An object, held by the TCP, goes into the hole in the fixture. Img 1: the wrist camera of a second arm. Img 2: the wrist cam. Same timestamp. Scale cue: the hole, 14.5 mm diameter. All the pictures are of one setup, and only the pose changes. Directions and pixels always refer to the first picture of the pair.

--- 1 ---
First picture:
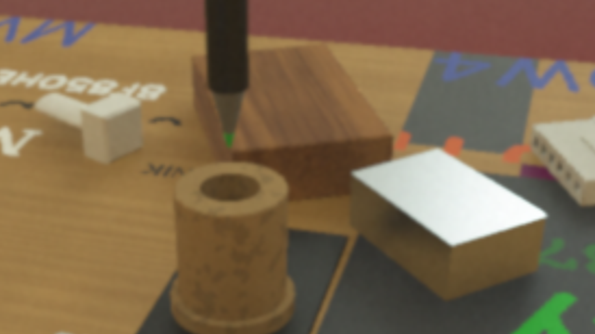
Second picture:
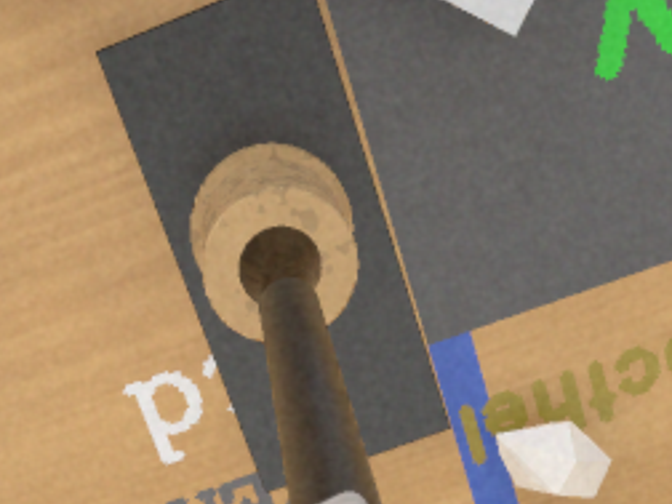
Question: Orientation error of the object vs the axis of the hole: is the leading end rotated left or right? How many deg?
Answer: 0 degrees
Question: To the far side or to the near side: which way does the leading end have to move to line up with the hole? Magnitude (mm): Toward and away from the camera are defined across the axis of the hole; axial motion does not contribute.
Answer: 0 mm

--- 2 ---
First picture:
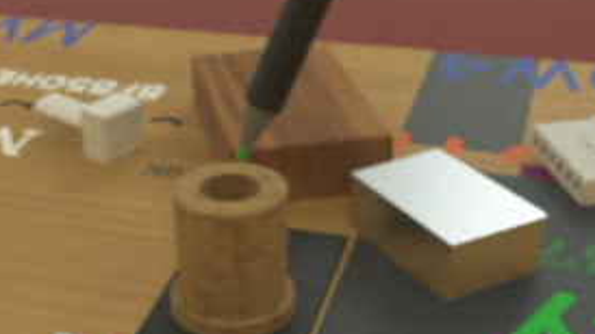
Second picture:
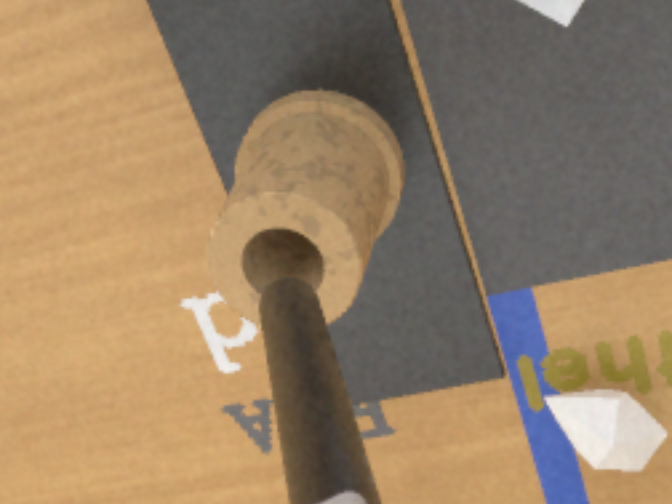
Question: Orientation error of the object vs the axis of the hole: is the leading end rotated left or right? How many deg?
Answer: 23 degrees left
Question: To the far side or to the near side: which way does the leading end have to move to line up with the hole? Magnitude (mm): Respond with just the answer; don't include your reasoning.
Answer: 0 mm
